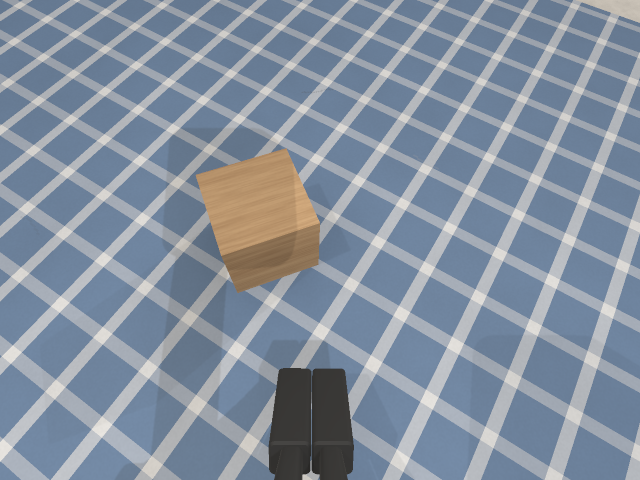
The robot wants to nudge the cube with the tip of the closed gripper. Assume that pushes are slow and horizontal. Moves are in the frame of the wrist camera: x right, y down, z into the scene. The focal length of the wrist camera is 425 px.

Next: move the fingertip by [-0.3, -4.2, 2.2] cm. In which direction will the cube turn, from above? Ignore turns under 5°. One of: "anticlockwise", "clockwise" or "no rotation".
anticlockwise

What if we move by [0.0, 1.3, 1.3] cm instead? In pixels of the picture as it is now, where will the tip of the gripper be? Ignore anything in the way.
[312, 412]

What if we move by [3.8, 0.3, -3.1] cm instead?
[506, 449]
